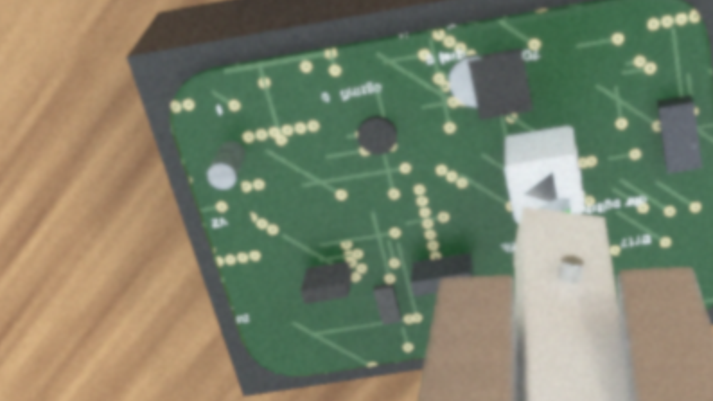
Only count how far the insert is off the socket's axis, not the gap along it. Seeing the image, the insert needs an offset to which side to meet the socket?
The left

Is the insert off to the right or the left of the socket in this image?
The right

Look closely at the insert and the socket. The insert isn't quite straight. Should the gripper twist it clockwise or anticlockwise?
anticlockwise

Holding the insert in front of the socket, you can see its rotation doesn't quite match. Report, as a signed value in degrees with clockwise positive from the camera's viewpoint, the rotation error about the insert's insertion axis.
+19.3 degrees

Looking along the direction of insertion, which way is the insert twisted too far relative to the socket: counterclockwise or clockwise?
clockwise

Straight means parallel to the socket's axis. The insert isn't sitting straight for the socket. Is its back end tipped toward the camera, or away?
Toward

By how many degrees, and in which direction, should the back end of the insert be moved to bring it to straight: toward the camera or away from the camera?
2.0°, away from the camera

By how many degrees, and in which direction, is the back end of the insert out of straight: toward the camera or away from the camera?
2.0°, toward the camera
